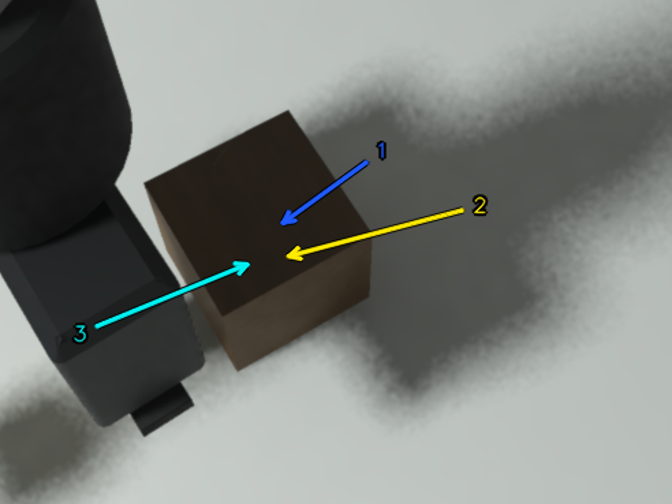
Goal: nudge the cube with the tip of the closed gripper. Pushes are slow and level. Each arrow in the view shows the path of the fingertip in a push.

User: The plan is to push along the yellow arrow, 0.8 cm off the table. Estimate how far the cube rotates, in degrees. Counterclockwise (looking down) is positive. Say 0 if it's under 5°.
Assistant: 0
